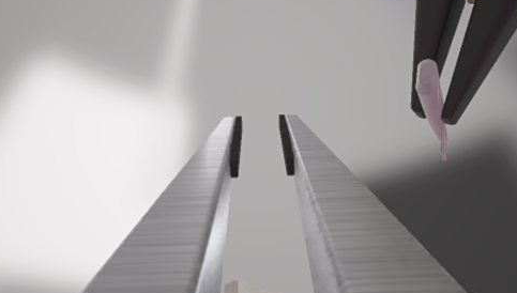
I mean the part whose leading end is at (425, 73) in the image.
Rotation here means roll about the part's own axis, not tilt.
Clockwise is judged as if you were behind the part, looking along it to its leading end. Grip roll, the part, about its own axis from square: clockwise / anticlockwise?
clockwise
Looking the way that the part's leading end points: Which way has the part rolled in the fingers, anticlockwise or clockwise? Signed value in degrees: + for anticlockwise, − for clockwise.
-12
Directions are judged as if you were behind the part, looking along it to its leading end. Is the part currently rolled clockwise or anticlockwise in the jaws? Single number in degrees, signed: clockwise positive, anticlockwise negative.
12
